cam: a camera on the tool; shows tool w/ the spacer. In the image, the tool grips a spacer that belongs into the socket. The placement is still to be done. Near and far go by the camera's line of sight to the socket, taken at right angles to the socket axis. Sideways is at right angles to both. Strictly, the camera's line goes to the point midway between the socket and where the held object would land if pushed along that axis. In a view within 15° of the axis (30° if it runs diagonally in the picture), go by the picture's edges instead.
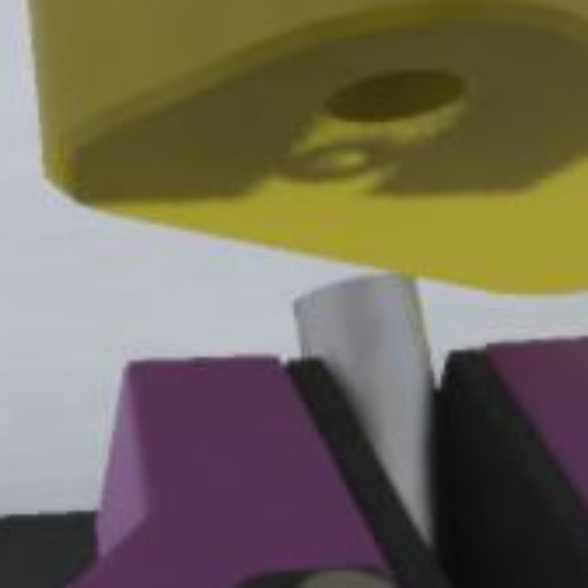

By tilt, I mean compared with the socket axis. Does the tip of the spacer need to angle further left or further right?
Further right
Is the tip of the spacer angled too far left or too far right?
Too far left
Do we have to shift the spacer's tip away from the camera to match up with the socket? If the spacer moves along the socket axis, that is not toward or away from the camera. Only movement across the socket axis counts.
no
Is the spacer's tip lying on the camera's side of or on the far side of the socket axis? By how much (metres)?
far side, 0.0088 m
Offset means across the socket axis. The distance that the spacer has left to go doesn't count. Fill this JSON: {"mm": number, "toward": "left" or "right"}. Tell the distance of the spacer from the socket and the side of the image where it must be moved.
{"mm": 3.5, "toward": "right"}
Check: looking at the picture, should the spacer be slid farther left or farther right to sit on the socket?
Farther right
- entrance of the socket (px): [395, 97]
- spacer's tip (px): [354, 294]
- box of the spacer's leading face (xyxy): [293, 273, 416, 313]
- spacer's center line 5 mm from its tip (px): [371, 387]
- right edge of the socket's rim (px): [466, 85]
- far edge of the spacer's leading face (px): [357, 308]
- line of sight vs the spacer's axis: 76°
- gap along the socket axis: 0.0072 m
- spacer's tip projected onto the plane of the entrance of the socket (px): [337, 162]
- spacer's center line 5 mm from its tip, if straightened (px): [365, 388]
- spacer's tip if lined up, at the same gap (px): [417, 239]
